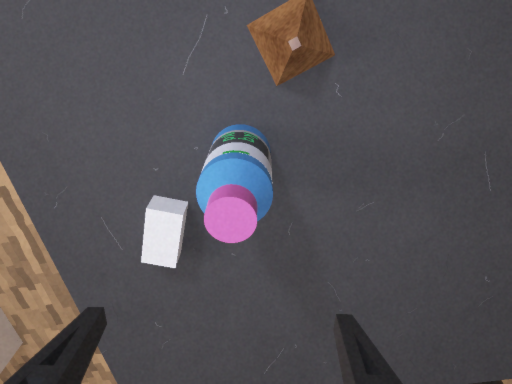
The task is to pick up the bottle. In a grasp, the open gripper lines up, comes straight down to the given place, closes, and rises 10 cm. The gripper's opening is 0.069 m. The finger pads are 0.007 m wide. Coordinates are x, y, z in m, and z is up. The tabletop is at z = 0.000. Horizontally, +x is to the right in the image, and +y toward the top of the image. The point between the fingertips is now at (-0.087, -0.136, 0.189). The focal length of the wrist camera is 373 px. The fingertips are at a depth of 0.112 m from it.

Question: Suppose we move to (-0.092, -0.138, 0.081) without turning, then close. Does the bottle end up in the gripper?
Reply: No

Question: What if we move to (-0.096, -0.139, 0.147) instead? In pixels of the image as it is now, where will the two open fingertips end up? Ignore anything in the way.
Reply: (123, 246) and (294, 250)

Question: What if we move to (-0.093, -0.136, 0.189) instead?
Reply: (85, 315) and (314, 321)

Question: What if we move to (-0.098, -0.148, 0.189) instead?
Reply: (77, 343) and (296, 350)

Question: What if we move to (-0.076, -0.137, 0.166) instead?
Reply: (159, 271) and (352, 276)

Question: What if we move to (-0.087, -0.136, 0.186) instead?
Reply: (109, 308) and (332, 315)
